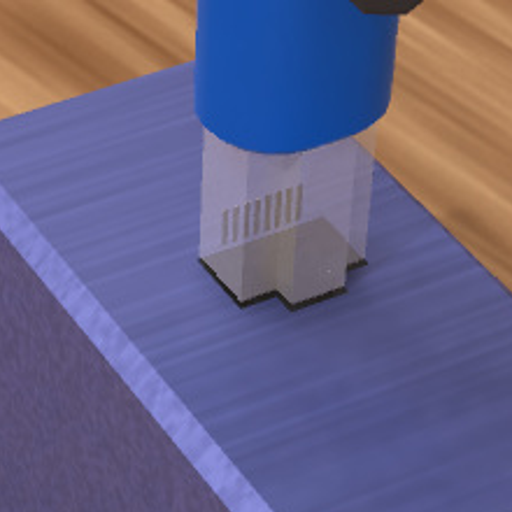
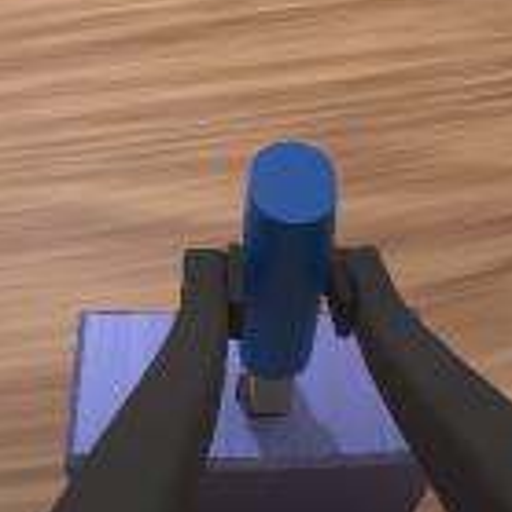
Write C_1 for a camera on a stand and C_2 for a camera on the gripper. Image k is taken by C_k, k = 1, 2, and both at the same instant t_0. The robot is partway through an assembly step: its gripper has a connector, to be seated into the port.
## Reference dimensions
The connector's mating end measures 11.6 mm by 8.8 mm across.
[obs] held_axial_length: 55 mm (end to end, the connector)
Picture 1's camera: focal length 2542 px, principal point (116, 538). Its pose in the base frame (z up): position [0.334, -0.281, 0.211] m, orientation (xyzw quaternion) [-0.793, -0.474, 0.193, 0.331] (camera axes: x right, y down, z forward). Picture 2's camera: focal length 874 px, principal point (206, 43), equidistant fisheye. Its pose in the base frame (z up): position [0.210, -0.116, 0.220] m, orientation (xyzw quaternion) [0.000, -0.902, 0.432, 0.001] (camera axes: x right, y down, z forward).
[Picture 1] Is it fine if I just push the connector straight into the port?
Yes. It's lined up and straight, so slide it straight in.
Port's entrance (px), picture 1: (282, 262)
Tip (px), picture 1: (281, 259)
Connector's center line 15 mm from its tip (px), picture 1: (292, 105)
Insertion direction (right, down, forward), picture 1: [-0.01, 0.71, 0.71]
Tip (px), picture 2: (268, 385)
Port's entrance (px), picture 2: (268, 386)
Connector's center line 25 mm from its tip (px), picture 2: (278, 308)
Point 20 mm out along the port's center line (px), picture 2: (275, 327)
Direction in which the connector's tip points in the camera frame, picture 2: [-0.01, 0.78, 0.63]
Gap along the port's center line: 0 mm
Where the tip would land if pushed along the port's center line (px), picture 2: (268, 385)
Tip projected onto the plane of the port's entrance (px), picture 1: (281, 262)
